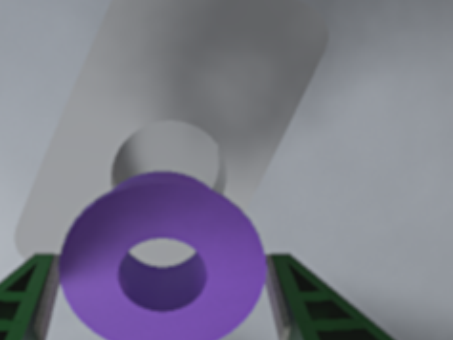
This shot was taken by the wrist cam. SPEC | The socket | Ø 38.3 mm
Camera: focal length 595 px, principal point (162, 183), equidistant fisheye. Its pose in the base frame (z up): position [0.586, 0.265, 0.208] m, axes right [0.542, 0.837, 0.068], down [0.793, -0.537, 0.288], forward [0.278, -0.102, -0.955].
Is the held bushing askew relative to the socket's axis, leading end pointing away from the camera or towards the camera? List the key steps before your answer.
If it were straight, the held bushing would be seen about 22° from end-on
It's seen about 31° from end-on
Its tail end leans 31 - 22 = 9° away from the camera, so its leading end points towards the camera
Answer: Towards
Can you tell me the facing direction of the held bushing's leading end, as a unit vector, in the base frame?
[-0.10, 0.14, -0.98]
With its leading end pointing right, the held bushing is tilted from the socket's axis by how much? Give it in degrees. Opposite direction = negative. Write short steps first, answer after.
Leading end at (162, 233)
10 mm back along its center line: (162, 255)
If it were straight, that would be at (165, 248)
The difference has a component of 4.2 px left
At about 4.24 px/mm, that's 4.2 / 4.24 = 1.0 mm
Its tail end leans asin(1.0 / 10) = 6° that way, so its leading end points right
Answer: 6
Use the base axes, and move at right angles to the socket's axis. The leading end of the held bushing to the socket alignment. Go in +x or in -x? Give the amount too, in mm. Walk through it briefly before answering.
Move right ≈ 5.5 mm, along [0.35, 0.94, 0.00]
Move away from the camera ≈ 0.7 mm, along [0.94, -0.35, 0.00]
x: 5.5 × 0.35 + 0.7 × 0.94 = 2.6 mm
Answer: 2.6 mm +x
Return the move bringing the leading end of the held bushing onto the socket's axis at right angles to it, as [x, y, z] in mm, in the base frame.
[2.6, 4.9, 0.0]
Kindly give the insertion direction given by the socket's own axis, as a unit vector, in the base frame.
[0.00, 0.00, -1.00]
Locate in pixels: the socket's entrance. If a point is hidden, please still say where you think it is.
(169, 177)
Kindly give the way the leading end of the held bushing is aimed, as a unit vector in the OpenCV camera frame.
[0.00, -0.44, 0.90]
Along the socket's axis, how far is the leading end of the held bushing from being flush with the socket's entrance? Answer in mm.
47.9 mm
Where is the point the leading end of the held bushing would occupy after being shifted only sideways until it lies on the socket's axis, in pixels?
(184, 231)
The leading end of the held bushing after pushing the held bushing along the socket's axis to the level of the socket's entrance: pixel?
(152, 179)
